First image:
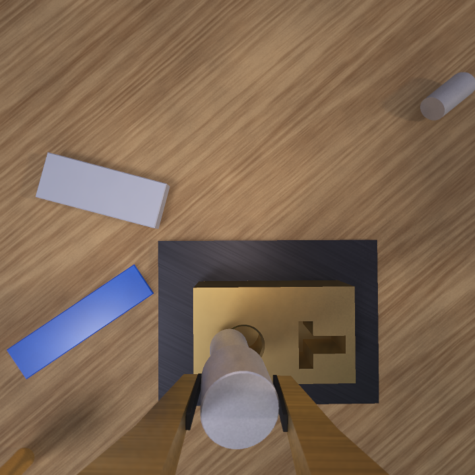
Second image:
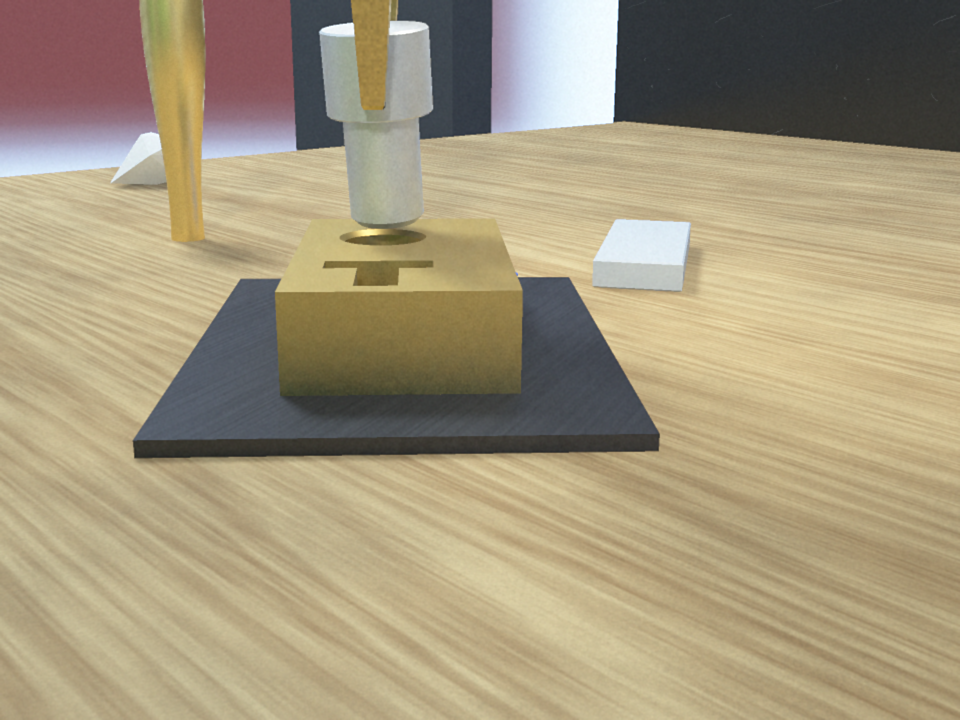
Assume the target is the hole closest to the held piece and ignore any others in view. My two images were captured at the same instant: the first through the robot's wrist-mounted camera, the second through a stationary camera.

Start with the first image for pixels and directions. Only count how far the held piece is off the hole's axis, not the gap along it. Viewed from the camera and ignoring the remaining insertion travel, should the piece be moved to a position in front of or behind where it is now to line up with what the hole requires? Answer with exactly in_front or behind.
behind
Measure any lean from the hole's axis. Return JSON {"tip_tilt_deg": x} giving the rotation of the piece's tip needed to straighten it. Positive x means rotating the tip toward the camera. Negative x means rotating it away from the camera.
{"tip_tilt_deg": -3.0}
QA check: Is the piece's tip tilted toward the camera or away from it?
The tip is tilted 3.0° toward the camera.
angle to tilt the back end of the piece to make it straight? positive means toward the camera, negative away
+3.0°
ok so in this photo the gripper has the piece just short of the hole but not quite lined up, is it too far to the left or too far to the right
too far to the left
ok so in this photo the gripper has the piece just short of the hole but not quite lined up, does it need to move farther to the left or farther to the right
farther to the right
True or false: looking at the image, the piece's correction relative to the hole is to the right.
True
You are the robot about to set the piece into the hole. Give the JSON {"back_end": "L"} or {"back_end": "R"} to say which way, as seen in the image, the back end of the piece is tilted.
{"back_end": "R"}
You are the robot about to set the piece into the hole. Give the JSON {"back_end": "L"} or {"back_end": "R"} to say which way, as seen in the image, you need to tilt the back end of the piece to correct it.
{"back_end": "L"}
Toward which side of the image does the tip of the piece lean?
Left
